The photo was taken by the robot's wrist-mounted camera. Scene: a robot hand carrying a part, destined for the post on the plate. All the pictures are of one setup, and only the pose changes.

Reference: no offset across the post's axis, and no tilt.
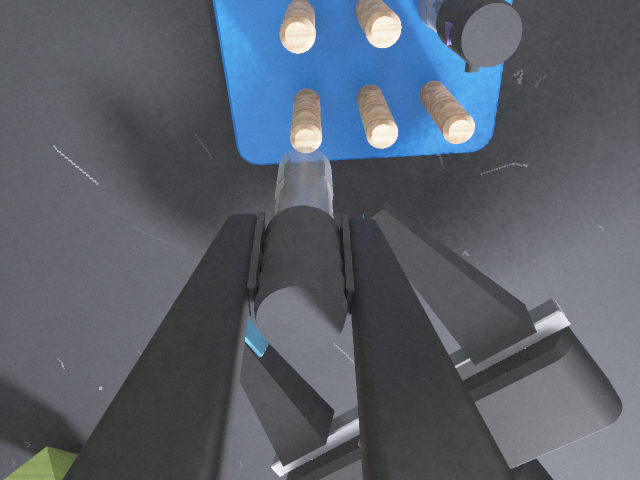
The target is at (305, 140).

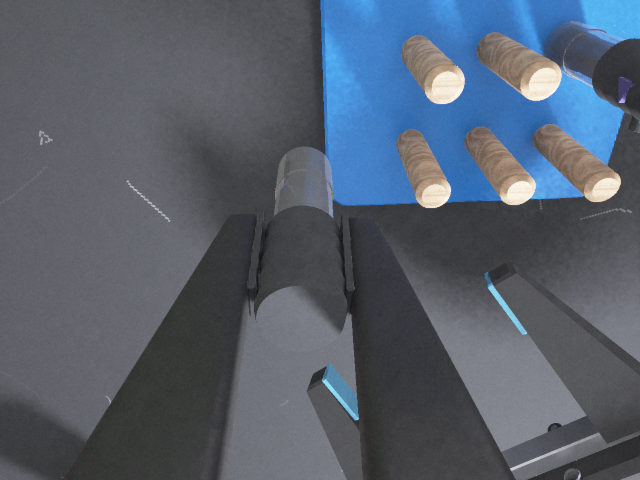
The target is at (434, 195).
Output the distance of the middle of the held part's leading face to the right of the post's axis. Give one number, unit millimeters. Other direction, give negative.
-31.1
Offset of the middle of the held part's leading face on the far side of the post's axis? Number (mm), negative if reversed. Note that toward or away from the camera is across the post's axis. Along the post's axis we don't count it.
-15.6
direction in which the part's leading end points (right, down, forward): [-0.02, -0.54, 0.84]
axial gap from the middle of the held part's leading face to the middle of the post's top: 0.2 mm

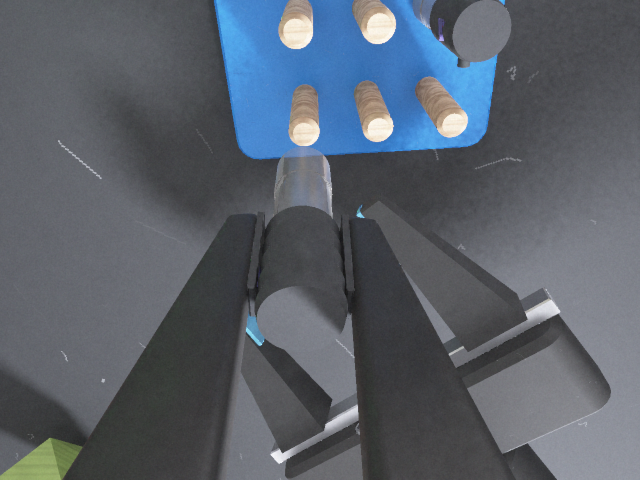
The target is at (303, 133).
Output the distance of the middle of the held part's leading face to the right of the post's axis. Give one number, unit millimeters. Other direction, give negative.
0.3
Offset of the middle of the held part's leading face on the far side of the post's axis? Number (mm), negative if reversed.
0.0
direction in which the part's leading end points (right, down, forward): [-0.03, -0.54, 0.84]
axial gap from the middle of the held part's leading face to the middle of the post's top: 26.5 mm

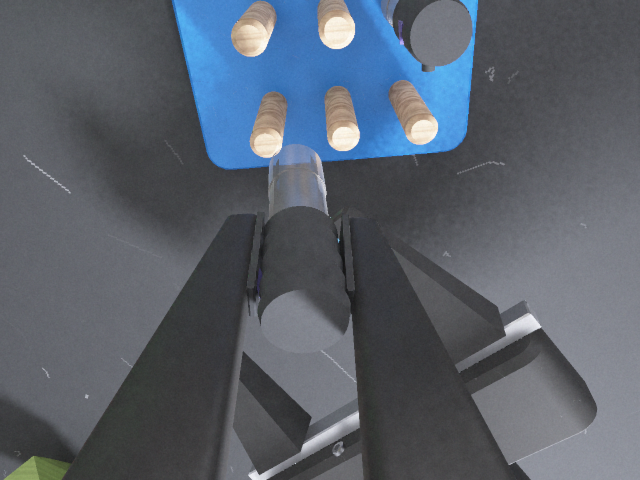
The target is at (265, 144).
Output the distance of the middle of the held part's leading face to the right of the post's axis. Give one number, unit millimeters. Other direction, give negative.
8.9
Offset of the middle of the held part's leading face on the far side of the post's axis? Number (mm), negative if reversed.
-2.6
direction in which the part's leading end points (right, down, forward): [-0.08, -0.56, 0.82]
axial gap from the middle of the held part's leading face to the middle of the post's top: 18.5 mm

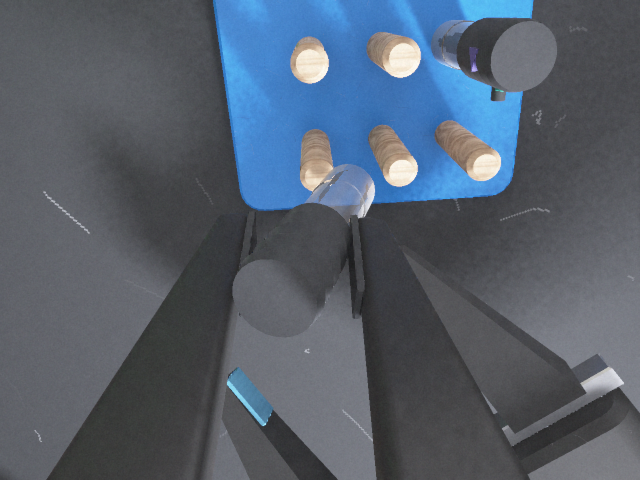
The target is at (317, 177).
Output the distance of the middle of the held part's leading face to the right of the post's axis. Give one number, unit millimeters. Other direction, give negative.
7.8
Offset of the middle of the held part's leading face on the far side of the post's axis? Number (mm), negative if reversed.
2.4
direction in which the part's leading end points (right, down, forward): [0.26, -0.40, 0.88]
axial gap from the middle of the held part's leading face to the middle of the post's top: 6.2 mm

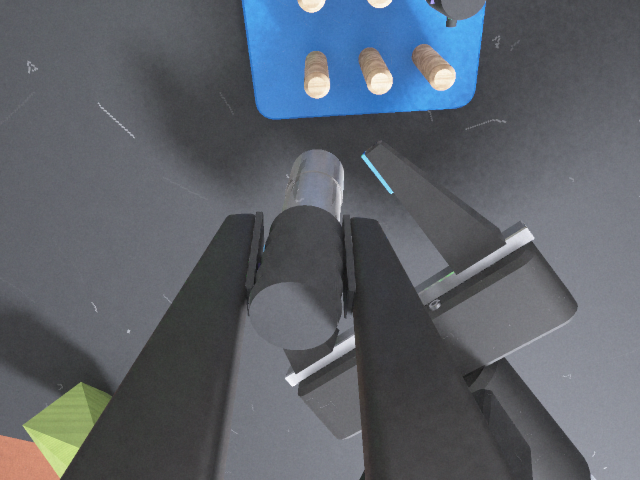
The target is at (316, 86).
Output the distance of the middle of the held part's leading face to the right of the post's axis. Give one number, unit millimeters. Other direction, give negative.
-0.5
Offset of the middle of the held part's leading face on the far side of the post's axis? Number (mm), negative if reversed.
5.7
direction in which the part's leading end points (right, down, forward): [0.06, -0.52, 0.85]
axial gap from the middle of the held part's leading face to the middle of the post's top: 60.1 mm

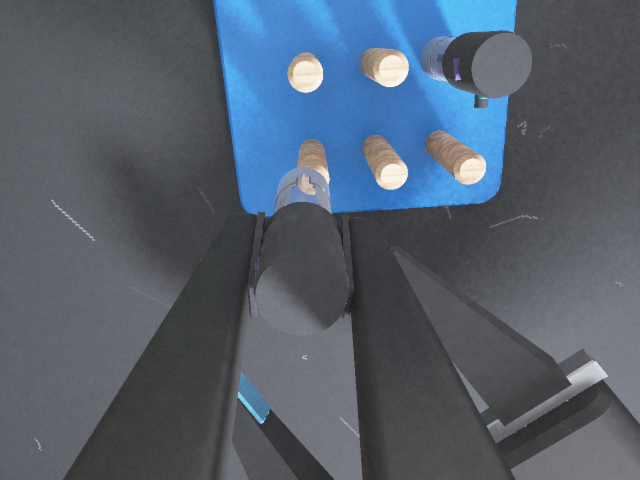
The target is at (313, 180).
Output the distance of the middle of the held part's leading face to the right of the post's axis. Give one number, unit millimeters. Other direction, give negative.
-2.6
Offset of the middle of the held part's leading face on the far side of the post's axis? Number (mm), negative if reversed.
-0.2
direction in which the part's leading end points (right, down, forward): [-0.04, -0.37, 0.93]
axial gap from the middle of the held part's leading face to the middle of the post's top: 11.9 mm

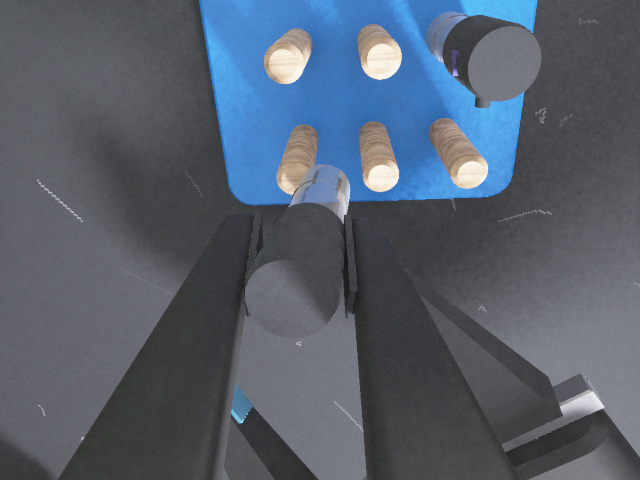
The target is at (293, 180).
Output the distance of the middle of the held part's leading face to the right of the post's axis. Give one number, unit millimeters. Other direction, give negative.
8.2
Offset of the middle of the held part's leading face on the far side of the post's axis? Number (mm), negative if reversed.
0.6
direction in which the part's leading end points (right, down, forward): [0.10, -0.40, 0.91]
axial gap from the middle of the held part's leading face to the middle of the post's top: 0.8 mm
